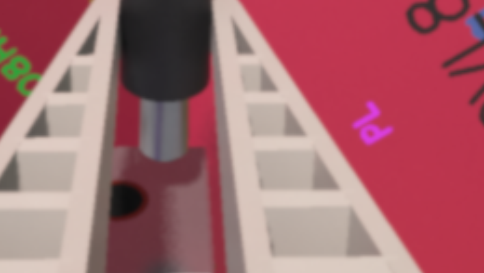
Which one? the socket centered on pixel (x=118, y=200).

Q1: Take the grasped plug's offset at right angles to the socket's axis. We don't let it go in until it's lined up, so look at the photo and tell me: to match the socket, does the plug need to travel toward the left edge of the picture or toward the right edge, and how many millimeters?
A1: Toward the left edge, 7.7 mm
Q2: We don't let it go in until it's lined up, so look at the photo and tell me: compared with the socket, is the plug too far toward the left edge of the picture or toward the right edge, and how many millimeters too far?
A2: Toward the right edge, 7.7 mm
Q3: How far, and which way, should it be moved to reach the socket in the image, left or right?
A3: 7.7 mm left
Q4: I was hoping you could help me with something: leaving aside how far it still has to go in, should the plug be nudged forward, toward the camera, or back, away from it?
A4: back
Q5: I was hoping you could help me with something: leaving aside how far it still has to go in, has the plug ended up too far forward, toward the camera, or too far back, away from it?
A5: forward
